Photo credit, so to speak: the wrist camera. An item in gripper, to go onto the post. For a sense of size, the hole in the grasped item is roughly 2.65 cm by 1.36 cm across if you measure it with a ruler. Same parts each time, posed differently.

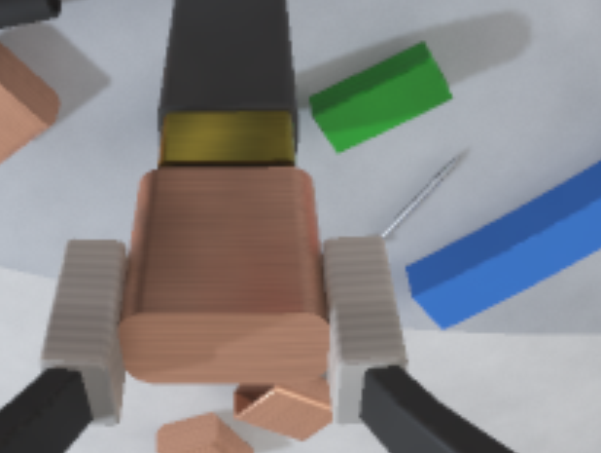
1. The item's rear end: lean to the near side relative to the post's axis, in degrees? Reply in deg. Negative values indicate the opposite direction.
0
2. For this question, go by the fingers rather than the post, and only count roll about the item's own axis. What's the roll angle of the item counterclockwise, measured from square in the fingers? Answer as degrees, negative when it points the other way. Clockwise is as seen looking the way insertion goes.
0
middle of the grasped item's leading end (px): x=227, y=204

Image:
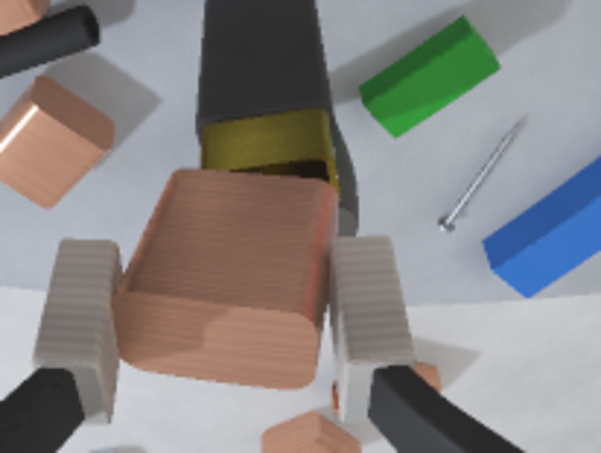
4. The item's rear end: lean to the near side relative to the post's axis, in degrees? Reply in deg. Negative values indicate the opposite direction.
+5
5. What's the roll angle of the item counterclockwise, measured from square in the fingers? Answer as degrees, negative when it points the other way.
0
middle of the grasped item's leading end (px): x=252, y=212

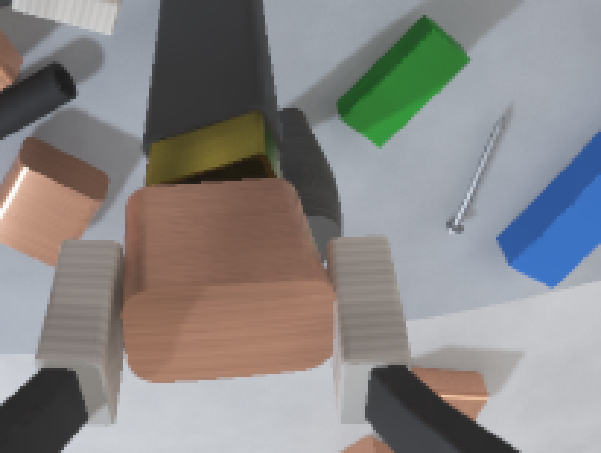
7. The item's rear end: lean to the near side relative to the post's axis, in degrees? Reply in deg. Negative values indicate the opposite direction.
+9
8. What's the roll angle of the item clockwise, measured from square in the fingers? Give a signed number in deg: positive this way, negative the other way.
-1
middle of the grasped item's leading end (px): x=213, y=224

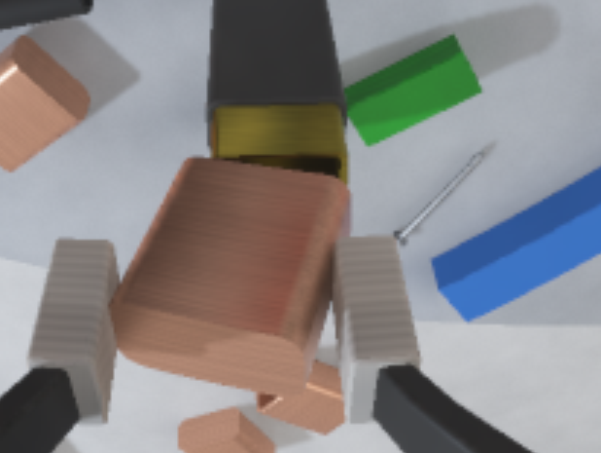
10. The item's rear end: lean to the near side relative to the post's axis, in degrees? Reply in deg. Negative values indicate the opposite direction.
-4
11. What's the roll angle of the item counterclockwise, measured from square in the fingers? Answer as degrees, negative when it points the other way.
+3
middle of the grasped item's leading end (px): x=266, y=199
